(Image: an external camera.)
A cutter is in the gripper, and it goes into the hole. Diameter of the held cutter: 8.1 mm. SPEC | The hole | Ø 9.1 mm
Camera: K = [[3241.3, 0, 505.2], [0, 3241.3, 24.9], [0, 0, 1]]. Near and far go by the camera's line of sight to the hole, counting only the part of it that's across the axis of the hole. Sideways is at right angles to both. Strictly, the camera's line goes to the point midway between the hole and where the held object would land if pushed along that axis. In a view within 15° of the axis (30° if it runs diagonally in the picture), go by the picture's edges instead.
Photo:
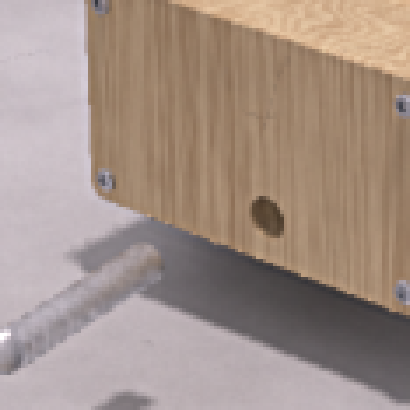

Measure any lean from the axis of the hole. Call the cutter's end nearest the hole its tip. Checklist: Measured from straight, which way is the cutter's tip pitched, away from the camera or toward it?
The tip is pitched 8° away from the camera.
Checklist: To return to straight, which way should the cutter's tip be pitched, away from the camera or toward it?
The tip should be pitched 8° toward the camera.
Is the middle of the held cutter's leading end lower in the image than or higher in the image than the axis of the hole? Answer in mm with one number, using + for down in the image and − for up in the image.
-2.5
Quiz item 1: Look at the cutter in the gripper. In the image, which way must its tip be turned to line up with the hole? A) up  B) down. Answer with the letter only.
B
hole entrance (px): x=267, y=218
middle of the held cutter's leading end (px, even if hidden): x=148, y=260
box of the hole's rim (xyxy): [250, 196, 284, 239]
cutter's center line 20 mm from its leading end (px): x=86, y=300
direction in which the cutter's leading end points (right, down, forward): [0.49, -0.31, 0.82]
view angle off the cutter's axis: 43°
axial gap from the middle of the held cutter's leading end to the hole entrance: 31.5 mm
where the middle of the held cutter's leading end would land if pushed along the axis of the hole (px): x=260, y=207
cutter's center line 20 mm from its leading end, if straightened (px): x=73, y=296
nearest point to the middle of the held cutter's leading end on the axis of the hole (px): x=156, y=272
